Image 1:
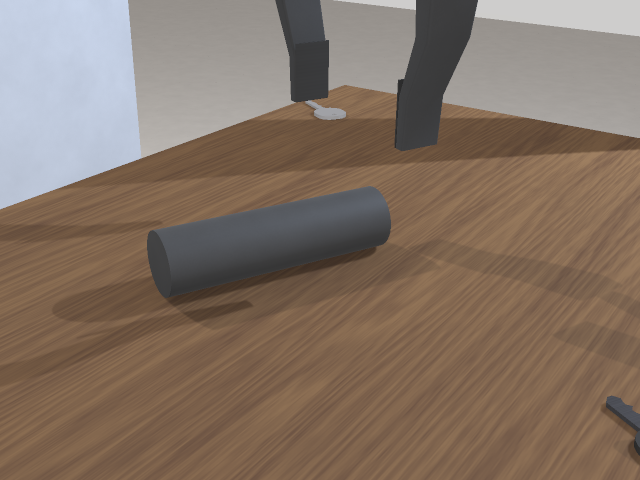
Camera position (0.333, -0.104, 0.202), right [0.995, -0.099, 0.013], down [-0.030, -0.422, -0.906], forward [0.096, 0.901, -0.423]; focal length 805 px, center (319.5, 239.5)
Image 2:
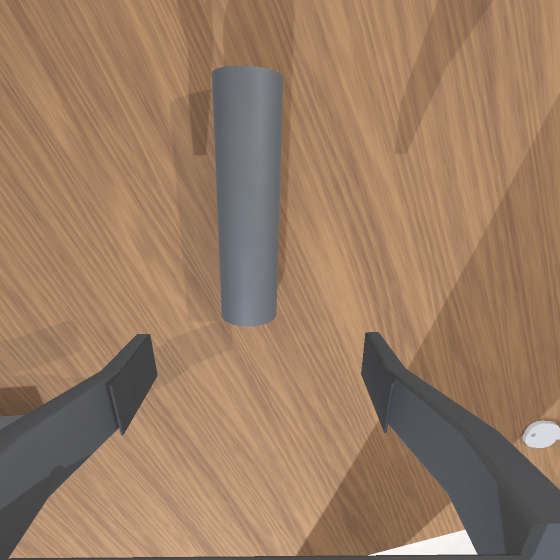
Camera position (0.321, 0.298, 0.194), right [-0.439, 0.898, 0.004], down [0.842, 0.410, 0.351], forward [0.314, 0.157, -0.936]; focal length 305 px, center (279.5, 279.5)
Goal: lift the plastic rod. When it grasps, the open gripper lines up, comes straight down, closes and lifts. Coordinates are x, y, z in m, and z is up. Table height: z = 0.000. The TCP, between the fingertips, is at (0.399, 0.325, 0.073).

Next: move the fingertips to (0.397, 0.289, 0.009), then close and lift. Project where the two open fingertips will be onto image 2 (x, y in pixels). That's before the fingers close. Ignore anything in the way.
(139, 274) and (290, 273)

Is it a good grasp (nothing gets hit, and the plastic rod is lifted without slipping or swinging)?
Yes.
